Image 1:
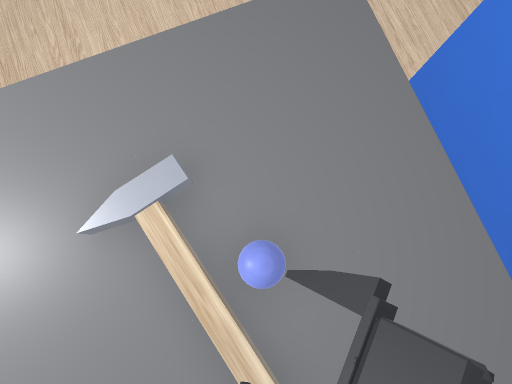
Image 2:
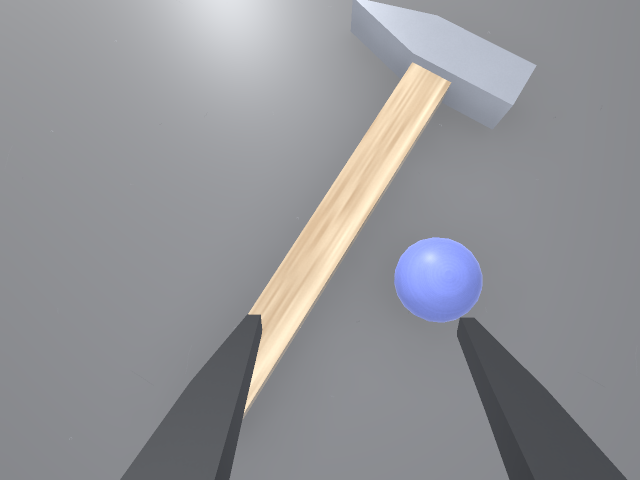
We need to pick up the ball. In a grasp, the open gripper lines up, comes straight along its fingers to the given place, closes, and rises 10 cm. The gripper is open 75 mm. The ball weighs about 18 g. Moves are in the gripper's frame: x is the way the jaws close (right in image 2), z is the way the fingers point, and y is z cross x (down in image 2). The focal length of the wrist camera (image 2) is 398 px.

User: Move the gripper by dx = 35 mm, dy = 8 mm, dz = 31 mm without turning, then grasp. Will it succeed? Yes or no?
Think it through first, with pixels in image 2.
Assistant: Open fingertips: (348, 292) and (514, 294)
Their height above the table: 18 mm
Way in: clear.
The fingers overlap it by 16 mm from their tips.
Width at the pads: 37 mm
Once gripped, the pads press on it about 15° from head-on.
Weight: about 18 g
Center of mass: (436, 279)
The pads can hold that.
Answer: Yes
